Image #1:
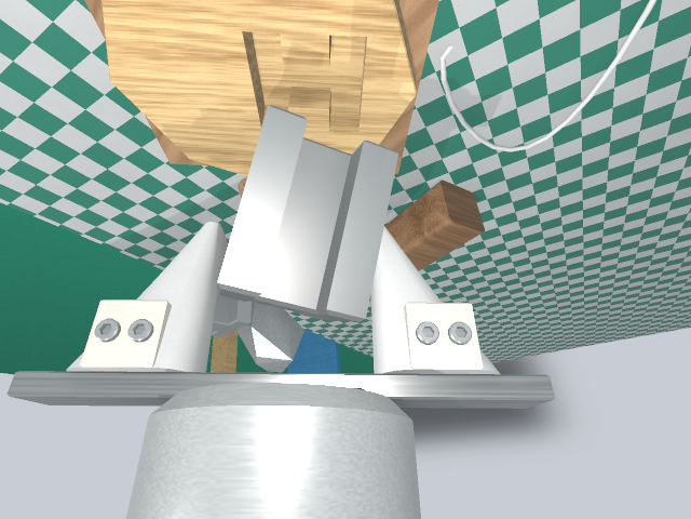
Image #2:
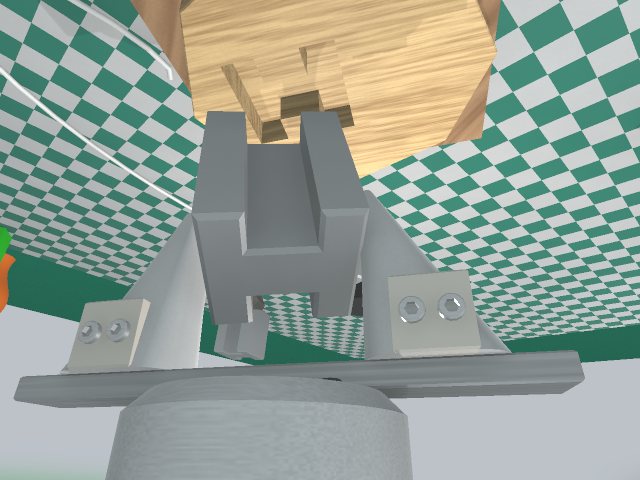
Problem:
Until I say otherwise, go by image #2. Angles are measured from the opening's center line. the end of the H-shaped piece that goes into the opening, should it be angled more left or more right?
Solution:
right

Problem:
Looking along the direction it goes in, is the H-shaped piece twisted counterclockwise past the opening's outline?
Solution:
No.

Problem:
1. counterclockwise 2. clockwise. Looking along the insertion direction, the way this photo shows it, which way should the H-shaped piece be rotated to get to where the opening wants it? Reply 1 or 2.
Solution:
1

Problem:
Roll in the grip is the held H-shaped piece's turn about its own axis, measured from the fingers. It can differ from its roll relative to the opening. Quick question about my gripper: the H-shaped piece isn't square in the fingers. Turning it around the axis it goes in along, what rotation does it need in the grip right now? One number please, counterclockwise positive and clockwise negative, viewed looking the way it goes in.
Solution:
16°

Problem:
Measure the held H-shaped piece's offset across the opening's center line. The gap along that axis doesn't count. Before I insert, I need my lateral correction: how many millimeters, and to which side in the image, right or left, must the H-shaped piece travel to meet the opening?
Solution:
6.6 mm, right

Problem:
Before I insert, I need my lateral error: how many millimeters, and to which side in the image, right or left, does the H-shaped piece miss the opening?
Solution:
6.6 mm, left

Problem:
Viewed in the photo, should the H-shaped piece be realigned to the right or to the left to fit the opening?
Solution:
Right

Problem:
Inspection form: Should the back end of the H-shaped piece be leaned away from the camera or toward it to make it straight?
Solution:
The back end should be leaned 19° away from the camera.

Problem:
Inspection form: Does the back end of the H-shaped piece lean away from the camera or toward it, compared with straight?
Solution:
The back end leans 19° toward the camera.

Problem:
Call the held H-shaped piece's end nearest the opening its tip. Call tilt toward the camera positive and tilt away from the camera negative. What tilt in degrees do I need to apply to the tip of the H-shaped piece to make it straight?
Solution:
+19°

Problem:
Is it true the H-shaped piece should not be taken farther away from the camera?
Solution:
Yes
